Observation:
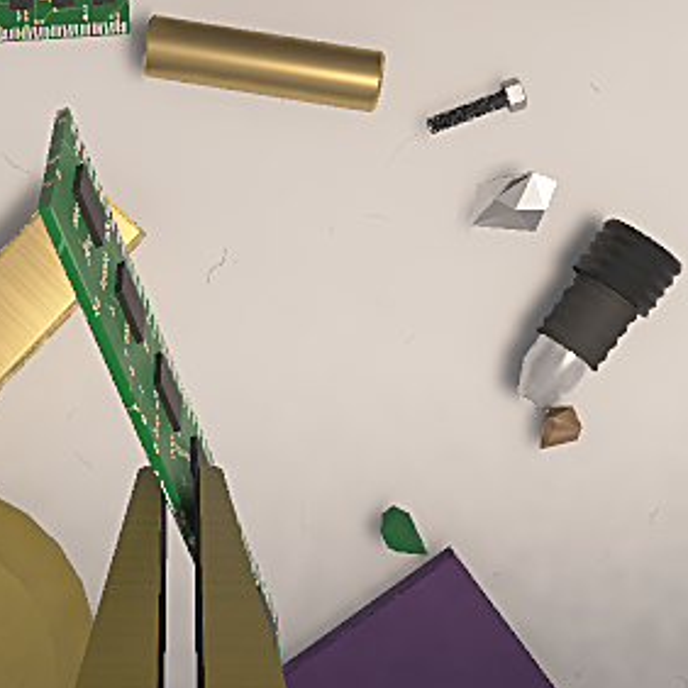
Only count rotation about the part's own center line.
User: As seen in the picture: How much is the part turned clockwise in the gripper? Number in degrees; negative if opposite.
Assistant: -20
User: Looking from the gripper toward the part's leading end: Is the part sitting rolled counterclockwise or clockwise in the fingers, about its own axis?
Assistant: counterclockwise
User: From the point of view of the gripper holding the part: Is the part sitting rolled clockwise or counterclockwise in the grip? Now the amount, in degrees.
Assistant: counterclockwise, 20 degrees
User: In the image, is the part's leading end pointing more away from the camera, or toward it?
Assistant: away
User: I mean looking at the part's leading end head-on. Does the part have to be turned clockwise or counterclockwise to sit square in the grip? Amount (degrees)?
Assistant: counterclockwise, 20 degrees
